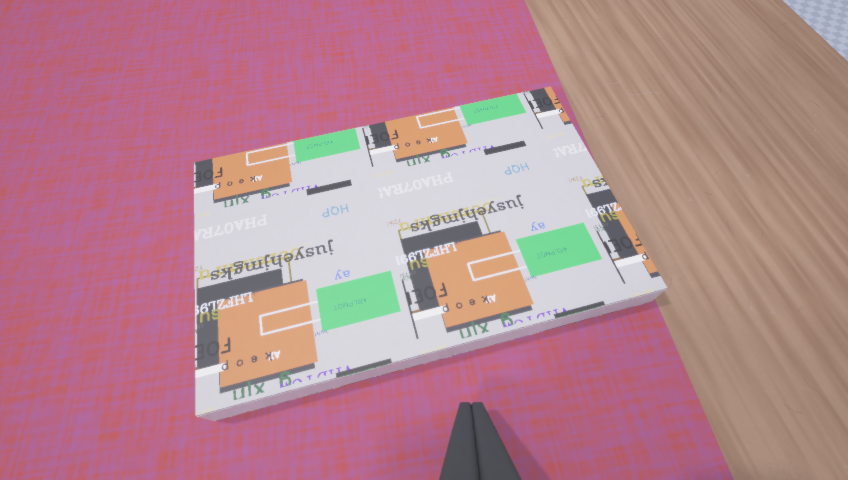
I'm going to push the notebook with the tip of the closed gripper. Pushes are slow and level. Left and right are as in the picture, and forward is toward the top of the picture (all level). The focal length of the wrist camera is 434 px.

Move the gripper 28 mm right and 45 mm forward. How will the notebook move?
It slides, and turns counterclockwise by about 15° (seen from above).

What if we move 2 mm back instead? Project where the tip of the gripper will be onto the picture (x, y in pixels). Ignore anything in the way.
(470, 427)
